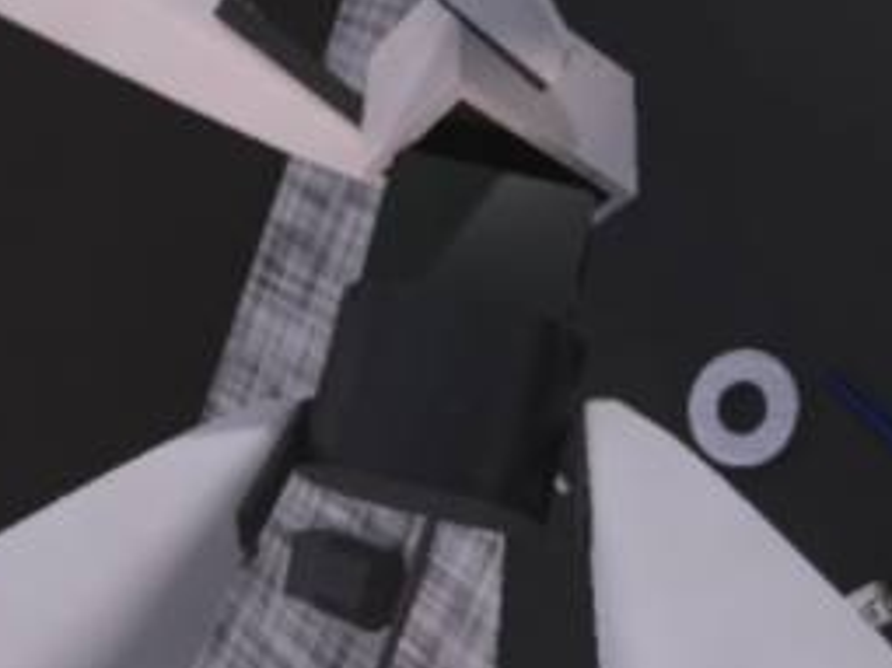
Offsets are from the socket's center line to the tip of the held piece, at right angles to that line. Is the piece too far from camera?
No

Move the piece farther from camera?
Yes

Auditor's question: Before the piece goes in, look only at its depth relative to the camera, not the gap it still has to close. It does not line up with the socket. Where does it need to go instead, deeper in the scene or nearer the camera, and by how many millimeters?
Deeper in the scene, 2.8 mm

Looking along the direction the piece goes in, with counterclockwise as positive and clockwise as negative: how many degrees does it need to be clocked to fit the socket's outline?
-38°

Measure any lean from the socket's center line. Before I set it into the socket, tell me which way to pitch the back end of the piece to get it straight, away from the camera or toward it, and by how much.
Toward the camera by 15°

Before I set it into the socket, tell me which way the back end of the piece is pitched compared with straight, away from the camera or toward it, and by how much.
Away from the camera by 15°

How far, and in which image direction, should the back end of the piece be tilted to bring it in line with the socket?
12° to the right
